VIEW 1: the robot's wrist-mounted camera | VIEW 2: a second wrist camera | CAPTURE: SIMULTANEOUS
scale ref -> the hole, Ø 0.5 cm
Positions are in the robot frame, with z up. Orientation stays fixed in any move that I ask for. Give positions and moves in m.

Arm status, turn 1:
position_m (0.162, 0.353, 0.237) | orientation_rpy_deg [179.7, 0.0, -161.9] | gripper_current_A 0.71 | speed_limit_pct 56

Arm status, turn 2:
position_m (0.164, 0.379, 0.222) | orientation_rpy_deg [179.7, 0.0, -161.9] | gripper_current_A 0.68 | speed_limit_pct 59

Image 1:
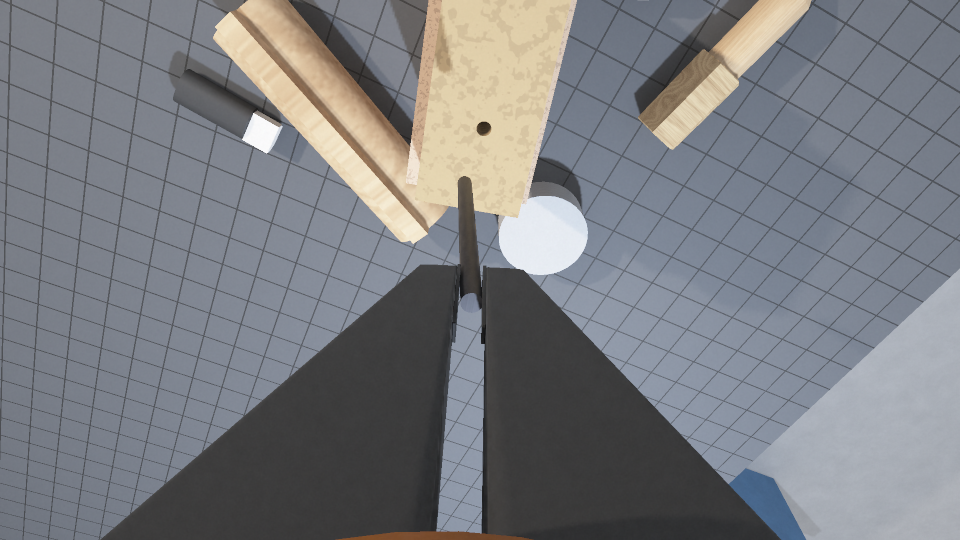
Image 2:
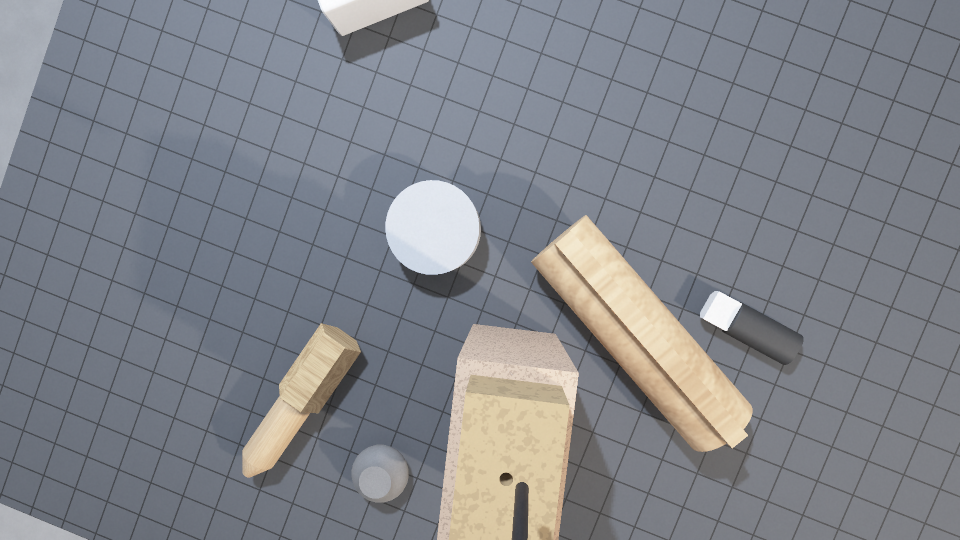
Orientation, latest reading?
[179.7, 0.0, -161.9]

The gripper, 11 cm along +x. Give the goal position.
(0.274, 0.379, 0.222)

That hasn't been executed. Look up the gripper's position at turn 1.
(0.162, 0.353, 0.237)
